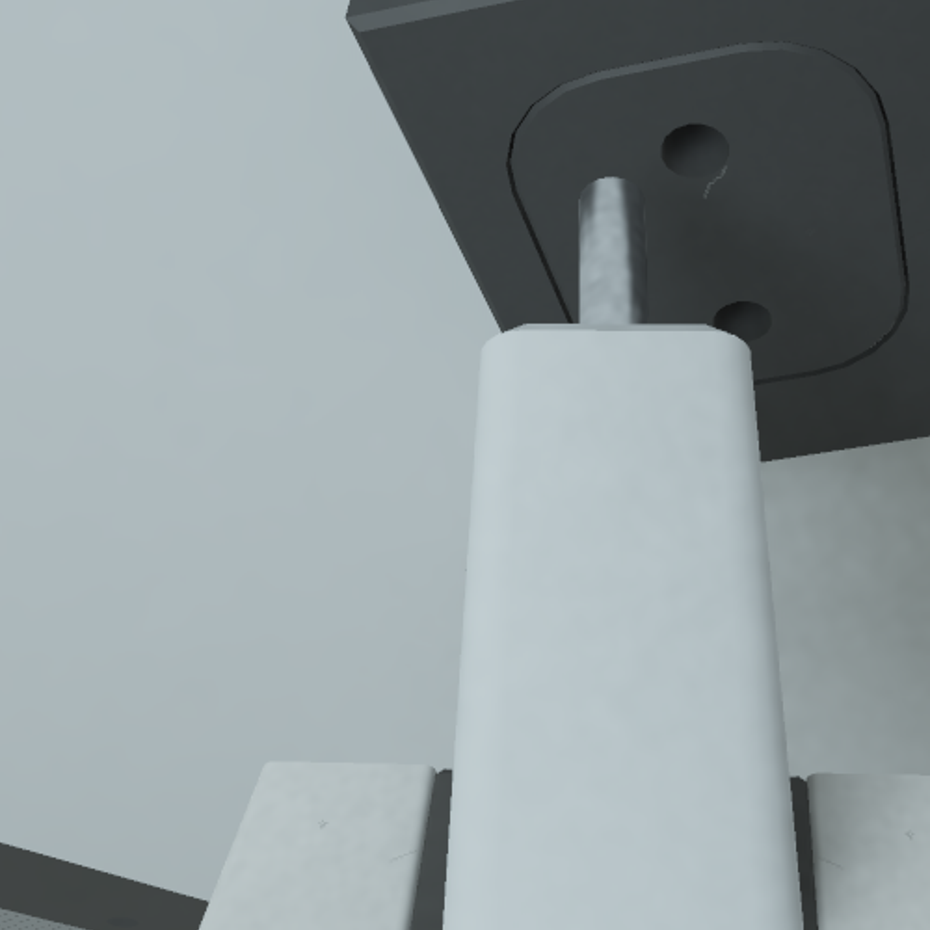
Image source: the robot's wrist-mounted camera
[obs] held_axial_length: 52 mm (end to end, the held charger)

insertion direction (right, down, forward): [-0.04, -0.76, 0.65]
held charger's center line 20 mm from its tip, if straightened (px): [605, 510]
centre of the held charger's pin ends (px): [610, 286]
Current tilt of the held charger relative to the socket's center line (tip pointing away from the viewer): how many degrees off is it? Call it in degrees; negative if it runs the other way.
-4
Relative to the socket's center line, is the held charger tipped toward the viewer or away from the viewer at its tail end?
away
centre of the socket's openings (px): [720, 242]
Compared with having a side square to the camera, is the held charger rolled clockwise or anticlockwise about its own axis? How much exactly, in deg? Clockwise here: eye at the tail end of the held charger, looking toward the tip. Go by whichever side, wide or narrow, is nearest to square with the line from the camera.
clockwise, 1 degree
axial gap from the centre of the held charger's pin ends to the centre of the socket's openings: 7.8 mm
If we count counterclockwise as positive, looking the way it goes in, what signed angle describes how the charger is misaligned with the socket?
-16°
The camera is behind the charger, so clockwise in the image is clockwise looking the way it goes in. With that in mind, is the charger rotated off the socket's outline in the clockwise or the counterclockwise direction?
It's rotated off in the clockwise direction.
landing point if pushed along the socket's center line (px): [612, 215]
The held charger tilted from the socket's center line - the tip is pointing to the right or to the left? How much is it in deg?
left, 1 degree
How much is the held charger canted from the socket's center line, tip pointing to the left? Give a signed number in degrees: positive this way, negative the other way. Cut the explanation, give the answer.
1
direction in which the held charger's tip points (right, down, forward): [-0.06, -0.81, 0.59]
